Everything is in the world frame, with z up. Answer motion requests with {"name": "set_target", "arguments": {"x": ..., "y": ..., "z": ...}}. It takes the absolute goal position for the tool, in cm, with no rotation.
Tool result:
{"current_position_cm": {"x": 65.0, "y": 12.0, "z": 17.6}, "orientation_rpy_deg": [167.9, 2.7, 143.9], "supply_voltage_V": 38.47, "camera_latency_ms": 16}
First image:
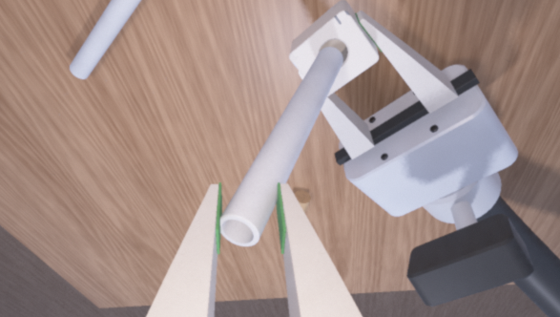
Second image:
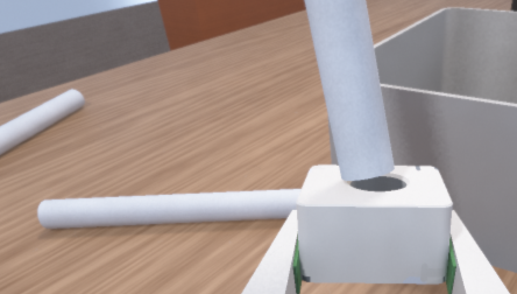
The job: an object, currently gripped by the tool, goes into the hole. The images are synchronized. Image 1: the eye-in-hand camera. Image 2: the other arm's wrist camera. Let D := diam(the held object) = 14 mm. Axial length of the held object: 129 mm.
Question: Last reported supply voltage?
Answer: 38.47 V
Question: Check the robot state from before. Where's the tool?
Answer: {"x": 65.0, "y": 12.0, "z": 17.6}
